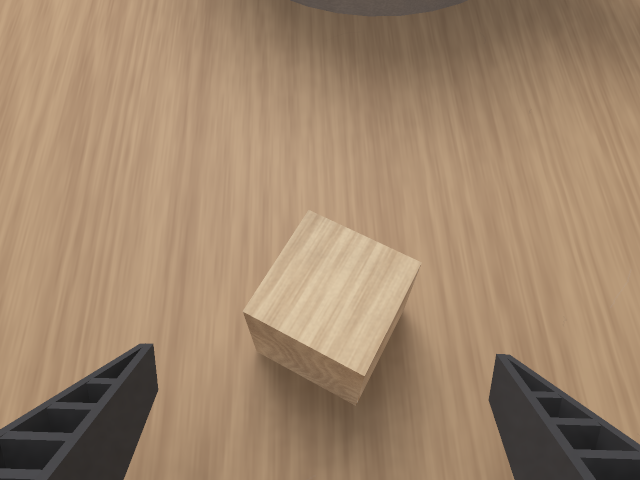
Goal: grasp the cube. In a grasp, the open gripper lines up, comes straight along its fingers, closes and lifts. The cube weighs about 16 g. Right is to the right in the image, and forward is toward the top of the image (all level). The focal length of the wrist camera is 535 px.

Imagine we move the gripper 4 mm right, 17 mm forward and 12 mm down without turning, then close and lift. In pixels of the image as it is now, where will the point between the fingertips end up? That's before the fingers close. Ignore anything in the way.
[337, 317]

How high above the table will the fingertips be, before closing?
14 mm

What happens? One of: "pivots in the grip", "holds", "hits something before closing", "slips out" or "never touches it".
holds

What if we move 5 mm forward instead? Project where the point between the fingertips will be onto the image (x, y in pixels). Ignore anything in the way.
[323, 351]
